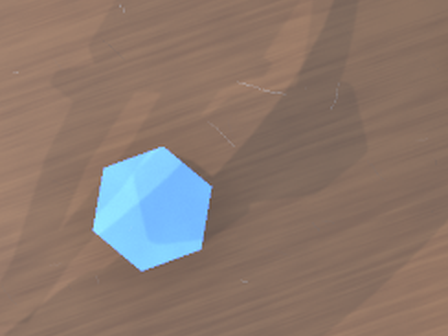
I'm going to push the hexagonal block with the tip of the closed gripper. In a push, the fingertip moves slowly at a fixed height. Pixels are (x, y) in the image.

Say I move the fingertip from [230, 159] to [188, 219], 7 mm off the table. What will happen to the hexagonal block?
It slides, and turns clockwise by about 30° (seen from above).

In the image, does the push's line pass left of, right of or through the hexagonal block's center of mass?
Right of it

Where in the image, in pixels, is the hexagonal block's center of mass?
[151, 209]

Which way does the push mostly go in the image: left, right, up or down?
down
